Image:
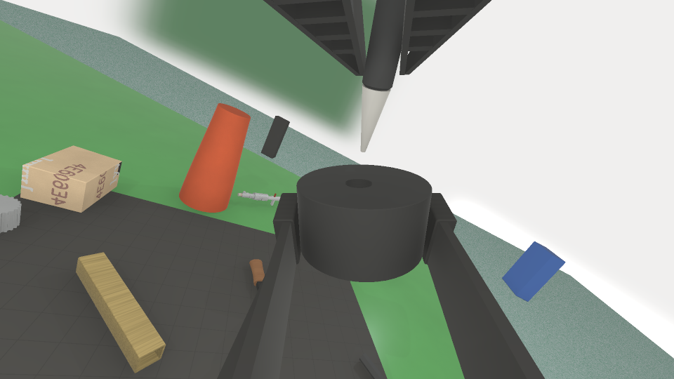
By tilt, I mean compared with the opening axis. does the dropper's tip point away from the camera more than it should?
yes
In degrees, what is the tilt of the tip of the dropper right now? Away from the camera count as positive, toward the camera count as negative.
+14°
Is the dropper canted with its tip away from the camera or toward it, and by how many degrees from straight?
Tip away from the camera, 14°
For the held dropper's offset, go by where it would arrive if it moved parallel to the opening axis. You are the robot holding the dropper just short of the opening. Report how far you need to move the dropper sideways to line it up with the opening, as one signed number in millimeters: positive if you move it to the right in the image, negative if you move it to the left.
-1.3 mm
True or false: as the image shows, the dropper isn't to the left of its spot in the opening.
True
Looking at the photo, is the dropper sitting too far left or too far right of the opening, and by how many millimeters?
Too far right, 1.3 mm
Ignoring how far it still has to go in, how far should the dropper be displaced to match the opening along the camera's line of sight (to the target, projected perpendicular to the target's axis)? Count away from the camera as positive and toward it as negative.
-5.7 mm
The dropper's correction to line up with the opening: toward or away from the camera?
Toward
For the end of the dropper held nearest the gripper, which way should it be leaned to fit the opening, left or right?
left
